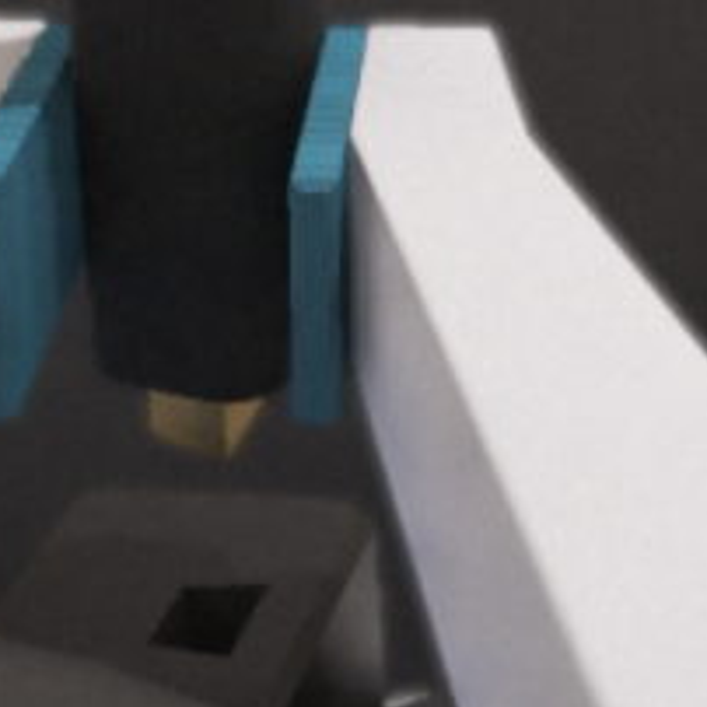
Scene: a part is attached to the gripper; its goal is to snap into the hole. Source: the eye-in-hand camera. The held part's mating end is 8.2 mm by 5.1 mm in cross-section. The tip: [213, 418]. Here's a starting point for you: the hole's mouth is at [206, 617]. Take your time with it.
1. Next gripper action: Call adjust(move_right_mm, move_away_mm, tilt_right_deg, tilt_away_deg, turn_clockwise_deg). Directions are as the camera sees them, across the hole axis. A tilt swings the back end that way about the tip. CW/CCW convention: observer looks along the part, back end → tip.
adjust(-1.4, -3.9, -2, 14, -5)

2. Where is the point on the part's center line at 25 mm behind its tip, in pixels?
[201, 57]

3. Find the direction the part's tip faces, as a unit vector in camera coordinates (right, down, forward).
[-0.06, 0.86, 0.50]

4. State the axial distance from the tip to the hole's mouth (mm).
11.1 mm

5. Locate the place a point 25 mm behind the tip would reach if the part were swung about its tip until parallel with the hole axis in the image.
[180, 18]

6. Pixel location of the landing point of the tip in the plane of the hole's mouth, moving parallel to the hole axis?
[226, 582]

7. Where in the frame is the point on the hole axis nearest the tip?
[192, 449]

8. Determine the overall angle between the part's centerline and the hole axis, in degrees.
14°
